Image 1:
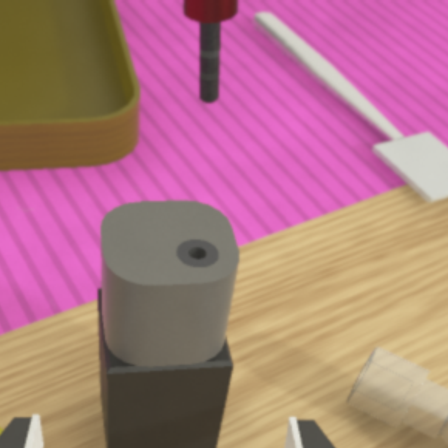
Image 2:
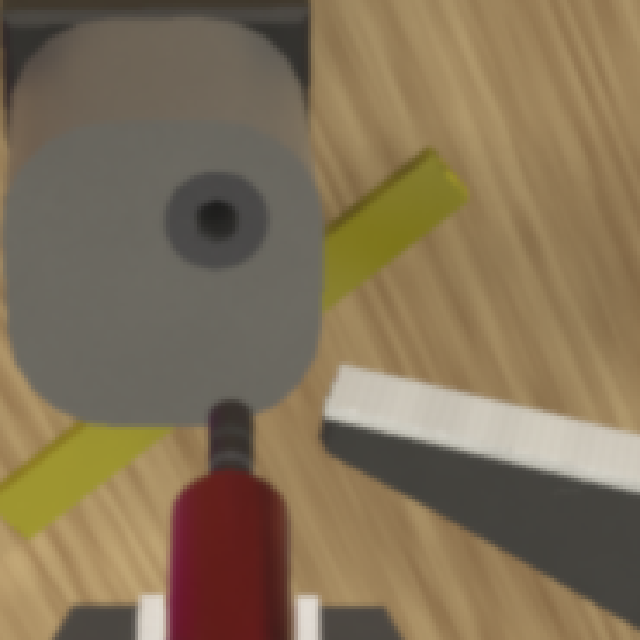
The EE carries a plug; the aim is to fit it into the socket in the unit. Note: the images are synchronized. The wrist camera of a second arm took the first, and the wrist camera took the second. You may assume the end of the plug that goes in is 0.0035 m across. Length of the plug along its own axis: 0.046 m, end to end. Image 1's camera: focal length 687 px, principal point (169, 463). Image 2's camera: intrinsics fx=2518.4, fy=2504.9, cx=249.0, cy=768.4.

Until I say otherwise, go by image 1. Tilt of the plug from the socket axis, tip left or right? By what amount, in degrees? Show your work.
Tip at (209, 100)
10 mm back along its center line: (210, 38)
If it were straight, that would be at (215, 39)
The difference has a component of 5.7 px left
At about 6.07 px/mm, that's 5.7 / 6.07 = 0.9 mm
Its back end leans asin(0.9 / 10) = 5° that way, so its tip points right
So: right, 5°
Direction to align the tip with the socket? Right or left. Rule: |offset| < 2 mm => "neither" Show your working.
Tip at (209, 100), socket at (197, 253)
Gap along the axis ≈ 33.3 mm
Pushed straight in, it lands at (192, 253)
Its miss has a component of 5.6 px left
Scale that way ≈ 4.61 px/mm
Offset = 5.6 / 4.61 = 1.2 mm
So: neither
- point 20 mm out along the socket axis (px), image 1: (207, 169)
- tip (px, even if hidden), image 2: (230, 414)
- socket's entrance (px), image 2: (216, 221)
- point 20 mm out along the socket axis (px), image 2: (225, 323)
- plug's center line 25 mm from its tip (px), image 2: (229, 611)
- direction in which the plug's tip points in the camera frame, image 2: [0.00, -0.66, 0.75]
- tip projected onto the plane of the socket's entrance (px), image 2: (215, 233)
